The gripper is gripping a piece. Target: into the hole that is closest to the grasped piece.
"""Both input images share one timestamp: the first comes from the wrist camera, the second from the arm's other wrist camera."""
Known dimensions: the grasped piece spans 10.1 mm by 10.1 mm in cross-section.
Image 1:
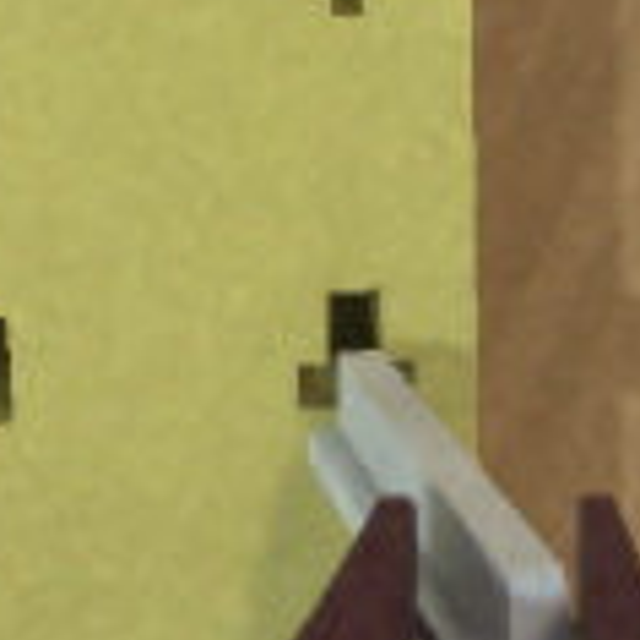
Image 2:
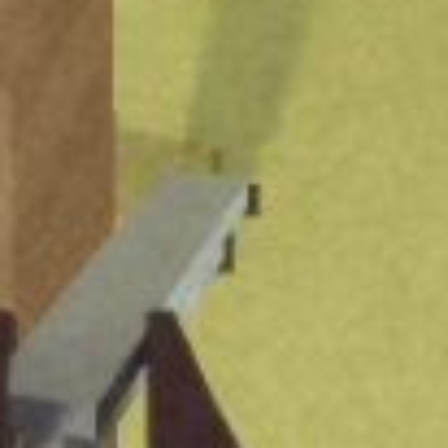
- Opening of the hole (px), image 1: [355, 349]
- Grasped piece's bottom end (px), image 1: [360, 404]
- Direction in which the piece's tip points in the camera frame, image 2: [0.33, -0.22, 0.92]
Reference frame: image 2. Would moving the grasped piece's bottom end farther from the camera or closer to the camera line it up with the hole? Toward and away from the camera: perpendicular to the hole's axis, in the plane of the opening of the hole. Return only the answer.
Farther
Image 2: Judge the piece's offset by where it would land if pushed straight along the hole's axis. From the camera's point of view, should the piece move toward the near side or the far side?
Toward the far side.
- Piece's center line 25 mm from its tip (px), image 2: [140, 309]
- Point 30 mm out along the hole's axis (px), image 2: [180, 341]
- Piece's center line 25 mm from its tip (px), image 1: [431, 500]
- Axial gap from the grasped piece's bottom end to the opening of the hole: 5.2 mm
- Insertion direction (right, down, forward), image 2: [0.17, -0.21, 0.96]
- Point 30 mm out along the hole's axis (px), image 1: [379, 468]
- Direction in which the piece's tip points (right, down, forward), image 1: [-0.31, -0.13, 0.94]
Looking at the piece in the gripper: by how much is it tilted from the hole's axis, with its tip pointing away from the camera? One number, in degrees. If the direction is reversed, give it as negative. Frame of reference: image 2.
-4
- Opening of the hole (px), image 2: [211, 227]
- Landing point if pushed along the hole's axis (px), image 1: [357, 385]
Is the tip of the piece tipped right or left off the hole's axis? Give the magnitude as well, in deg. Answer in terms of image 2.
9° right
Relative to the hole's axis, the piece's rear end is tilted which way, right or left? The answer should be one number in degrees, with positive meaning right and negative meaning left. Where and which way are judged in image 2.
-9
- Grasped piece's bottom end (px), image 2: [206, 214]
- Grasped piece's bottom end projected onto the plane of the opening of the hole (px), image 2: [211, 198]
